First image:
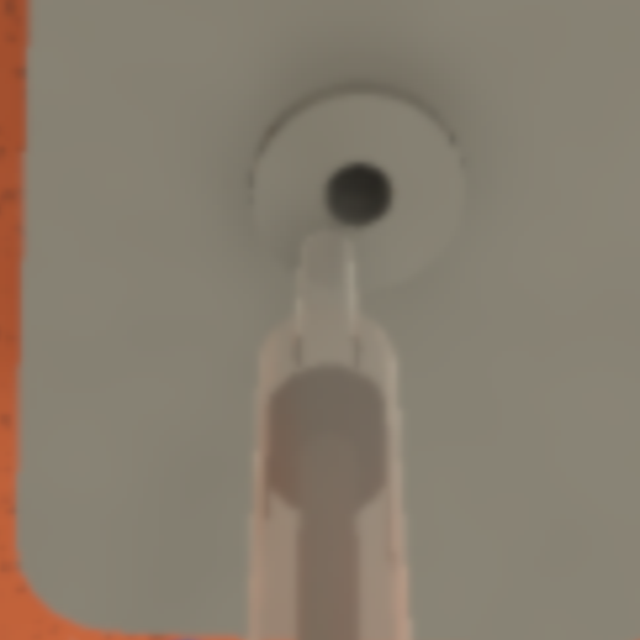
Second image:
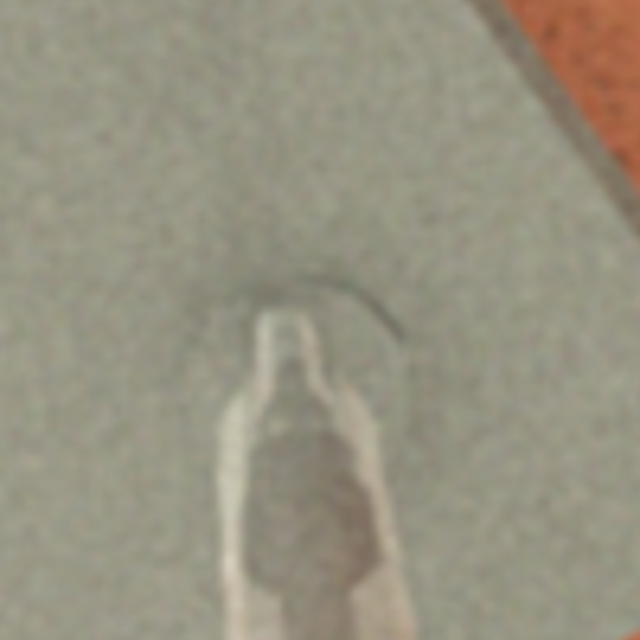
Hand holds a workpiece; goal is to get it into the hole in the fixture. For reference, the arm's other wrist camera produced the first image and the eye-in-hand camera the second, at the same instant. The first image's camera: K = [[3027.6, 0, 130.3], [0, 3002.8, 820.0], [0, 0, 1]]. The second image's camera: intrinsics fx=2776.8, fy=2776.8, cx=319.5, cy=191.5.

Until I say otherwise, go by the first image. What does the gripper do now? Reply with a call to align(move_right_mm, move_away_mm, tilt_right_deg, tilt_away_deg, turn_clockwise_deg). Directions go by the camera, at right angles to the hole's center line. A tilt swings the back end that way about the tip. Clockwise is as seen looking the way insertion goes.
align(3.0, -4.3, 2, 2, 0)
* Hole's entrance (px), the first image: (358, 195)
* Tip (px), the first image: (326, 253)
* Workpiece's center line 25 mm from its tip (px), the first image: (327, 381)
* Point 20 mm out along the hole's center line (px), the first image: (370, 301)
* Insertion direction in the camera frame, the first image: [0.02, -0.57, 0.82]
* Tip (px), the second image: (284, 331)
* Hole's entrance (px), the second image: (298, 394)
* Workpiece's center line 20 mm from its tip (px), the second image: (295, 427)
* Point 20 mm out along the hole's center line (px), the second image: (296, 494)
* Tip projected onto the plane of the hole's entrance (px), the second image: (284, 328)
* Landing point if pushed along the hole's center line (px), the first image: (326, 248)
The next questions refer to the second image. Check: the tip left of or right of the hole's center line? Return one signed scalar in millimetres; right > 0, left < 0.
-1.2
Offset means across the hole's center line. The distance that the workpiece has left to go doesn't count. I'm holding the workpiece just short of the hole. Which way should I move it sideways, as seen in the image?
Right.
